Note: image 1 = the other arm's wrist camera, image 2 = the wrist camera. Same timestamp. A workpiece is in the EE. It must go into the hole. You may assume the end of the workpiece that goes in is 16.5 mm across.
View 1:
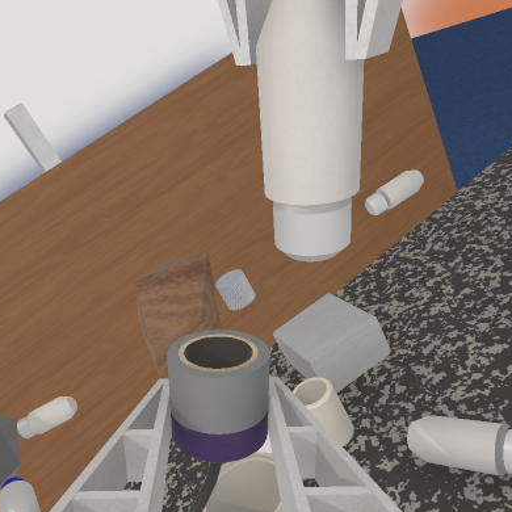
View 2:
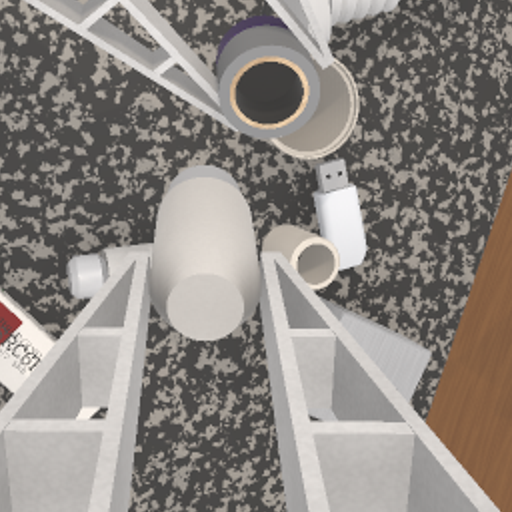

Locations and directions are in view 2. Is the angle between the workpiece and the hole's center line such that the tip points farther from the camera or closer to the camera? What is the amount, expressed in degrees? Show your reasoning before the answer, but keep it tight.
If it were straight, the workpiece would be seen about 31° from end-on
It's seen about 22° from end-on
Its back end leans 31 - 22 = 9° closer to the camera, so its tip points farther from the camera
Final answer: farther, 9 degrees
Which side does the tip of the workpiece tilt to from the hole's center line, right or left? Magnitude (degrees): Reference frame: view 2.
left, 1 degree
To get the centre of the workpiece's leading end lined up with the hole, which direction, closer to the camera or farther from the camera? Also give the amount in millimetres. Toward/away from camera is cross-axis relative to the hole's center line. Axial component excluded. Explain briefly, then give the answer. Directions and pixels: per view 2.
View 2: tip at [203, 195], hole at [269, 93]
View 1: tip at [312, 250], hole at [218, 351]
Let g be the gap along the axis, d the offset away from view 2's camera, and s the offset to the right in view 2
s ≈ -17.6 mm
In view 2 it looks 19.3 mm out along the axis: 0.4 g + 0.91 d + 0.1 s = 19.3
In view 1 it looks 22.2 mm out along the axis: 0.89 g + 0.39 d + 0.25 s = 22.2
Solving: g = 24.5 mm, d = 12.4 mm
Final answer: closer, 12.4 mm
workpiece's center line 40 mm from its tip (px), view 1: [309, 51]
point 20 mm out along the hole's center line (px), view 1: [216, 273]
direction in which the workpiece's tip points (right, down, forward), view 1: [0.11, 0.86, 0.50]
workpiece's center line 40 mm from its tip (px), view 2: [204, 281]
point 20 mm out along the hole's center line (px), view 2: [276, 129]
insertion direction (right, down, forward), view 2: [0.02, -0.47, 0.88]
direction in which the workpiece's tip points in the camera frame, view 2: [0.03, -0.33, 0.94]
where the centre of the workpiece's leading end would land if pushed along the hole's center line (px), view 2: [202, 145]
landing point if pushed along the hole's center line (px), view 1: [306, 348]
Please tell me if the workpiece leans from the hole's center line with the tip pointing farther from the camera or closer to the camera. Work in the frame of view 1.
farther
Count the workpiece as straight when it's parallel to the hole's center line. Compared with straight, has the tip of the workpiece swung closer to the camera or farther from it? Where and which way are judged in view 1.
farther
